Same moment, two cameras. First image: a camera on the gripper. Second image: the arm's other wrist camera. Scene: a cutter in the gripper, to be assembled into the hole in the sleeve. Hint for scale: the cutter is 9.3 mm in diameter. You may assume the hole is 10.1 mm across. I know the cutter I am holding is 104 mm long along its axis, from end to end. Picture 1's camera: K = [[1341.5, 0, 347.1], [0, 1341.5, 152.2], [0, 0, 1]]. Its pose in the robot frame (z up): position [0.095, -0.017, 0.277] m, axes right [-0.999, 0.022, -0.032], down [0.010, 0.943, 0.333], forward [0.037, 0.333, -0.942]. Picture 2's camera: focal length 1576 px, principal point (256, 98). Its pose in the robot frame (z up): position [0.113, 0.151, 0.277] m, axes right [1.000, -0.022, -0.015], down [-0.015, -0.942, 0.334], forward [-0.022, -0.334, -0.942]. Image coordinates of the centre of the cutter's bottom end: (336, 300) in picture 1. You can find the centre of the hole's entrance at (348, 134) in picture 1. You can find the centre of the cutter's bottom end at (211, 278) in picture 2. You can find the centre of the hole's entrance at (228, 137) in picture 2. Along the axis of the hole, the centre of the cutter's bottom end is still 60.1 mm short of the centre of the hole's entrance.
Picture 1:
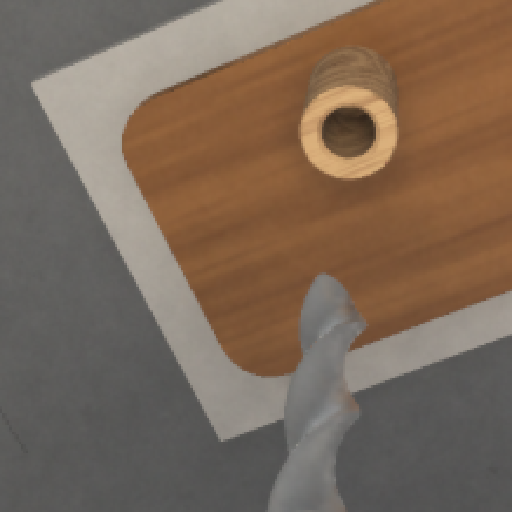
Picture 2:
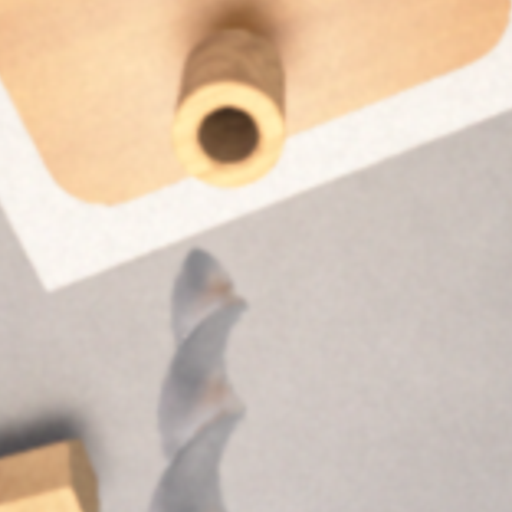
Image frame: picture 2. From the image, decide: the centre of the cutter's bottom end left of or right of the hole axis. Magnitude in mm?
0.5 mm left
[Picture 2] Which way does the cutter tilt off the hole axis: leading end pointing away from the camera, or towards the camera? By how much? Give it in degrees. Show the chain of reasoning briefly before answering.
Leading end at (211, 278)
30 mm back along its center line: (203, 406)
If it were straight, that would be at (199, 406)
The difference has a component of 0.1 px towards the camera
At about 8.47 px/mm, that's 0.1 / 8.47 = 0.0 mm
Its tail end leans asin(0.0 / 30) = 0° that way
Final answer: 0°
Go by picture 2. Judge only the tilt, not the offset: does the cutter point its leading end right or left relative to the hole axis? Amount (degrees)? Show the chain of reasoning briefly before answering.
Leading end at (211, 278)
30 mm back along its center line: (203, 406)
If it were straight, that would be at (199, 406)
The difference has a component of 3.5 px right
At about 9.66 px/mm, that's 3.5 / 9.66 = 0.4 mm
Its tail end leans asin(0.4 / 30) = 1° that way, so its leading end points left
Final answer: 1° left
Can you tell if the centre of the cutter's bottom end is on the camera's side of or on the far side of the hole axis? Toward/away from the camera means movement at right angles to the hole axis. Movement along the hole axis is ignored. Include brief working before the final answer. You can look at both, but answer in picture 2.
Picture 2: leading end at (211, 278), hole at (228, 137)
Picture 1: leading end at (336, 300), hole at (348, 134)
Let g be the gap along the axis, d the offset away from picture 2's camera, and s the offset to the right in picture 2
s ≈ -0.5 mm
In picture 2 it looks 17.3 mm out along the axis: 0.36 g + 0.93 d = 17.3
In picture 1 it looks 23.7 mm out along the axis: 0.32 g - 0.95 d = 23.7
Solving: g = 60.2 mm, d = -4.7 mm
Final answer: camera's side
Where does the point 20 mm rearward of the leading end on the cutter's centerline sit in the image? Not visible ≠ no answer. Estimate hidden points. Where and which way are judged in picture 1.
(328, 367)
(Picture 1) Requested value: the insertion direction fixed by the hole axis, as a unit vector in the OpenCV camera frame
[0.03, -0.33, 0.94]
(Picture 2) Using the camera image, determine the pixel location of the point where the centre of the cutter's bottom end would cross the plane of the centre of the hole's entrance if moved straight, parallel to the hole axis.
(227, 109)
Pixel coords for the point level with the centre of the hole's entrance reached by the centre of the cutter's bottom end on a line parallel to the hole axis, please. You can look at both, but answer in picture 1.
(349, 157)
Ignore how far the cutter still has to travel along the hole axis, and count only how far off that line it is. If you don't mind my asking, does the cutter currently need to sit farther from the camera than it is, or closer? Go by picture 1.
closer
